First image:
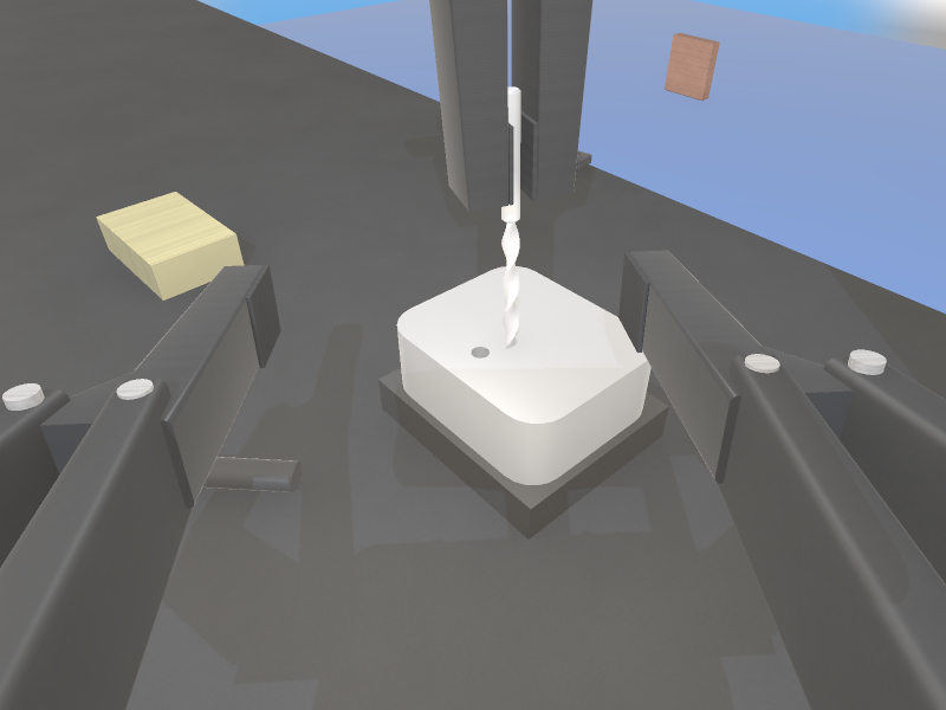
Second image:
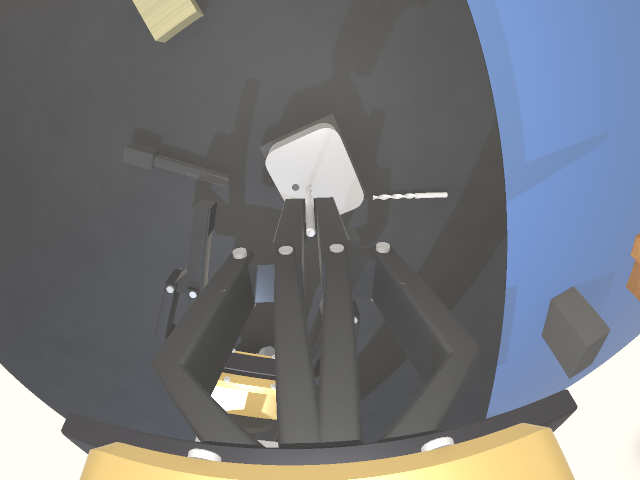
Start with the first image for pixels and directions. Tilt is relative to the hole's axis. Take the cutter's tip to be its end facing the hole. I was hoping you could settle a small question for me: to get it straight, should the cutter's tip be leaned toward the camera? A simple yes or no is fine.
No

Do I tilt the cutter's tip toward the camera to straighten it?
No.

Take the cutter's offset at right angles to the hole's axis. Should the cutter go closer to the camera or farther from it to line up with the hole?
Closer

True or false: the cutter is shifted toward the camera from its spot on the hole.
False

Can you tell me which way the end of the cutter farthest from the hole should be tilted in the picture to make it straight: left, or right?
Right

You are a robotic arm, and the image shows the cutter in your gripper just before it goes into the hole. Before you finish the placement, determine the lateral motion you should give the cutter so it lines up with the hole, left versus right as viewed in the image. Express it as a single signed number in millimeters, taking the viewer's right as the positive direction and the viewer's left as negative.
-8 mm
